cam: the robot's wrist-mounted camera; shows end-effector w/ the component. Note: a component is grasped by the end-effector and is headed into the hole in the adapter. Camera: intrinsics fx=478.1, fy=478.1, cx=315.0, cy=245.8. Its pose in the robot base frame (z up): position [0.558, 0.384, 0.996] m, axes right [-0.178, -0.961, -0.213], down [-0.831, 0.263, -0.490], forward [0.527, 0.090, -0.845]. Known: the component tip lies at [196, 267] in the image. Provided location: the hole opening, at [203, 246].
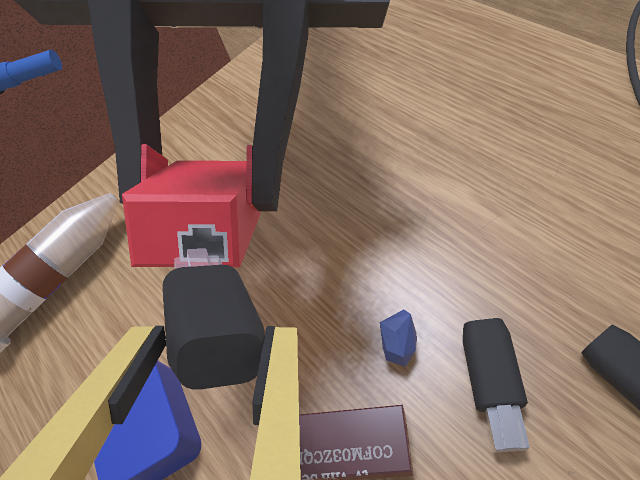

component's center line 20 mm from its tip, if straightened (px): [177, 300]
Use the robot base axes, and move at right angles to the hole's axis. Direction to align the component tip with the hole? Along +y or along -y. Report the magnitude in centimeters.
0.04 cm +y
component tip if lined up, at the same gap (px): [193, 262]
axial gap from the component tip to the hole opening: 1.23 cm
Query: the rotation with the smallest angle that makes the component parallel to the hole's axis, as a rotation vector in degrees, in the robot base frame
[-11, 5, -14]
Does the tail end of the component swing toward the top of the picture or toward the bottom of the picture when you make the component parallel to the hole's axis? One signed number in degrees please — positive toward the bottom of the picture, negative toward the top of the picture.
0.5
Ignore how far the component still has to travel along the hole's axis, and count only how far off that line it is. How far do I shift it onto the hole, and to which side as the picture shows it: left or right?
0.9 mm to the left
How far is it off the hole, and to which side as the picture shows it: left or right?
0.9 mm to the right
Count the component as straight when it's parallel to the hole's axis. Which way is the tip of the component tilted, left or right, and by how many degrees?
Left, 18.1 degrees
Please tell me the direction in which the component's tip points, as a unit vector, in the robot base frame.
[0.79, 0.30, -0.54]
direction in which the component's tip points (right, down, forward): [-0.31, -0.31, 0.90]
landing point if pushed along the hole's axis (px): [206, 252]
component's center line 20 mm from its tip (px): [204, 297]
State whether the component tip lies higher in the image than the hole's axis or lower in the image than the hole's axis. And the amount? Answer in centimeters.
0.16 cm lower
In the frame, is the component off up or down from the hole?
down
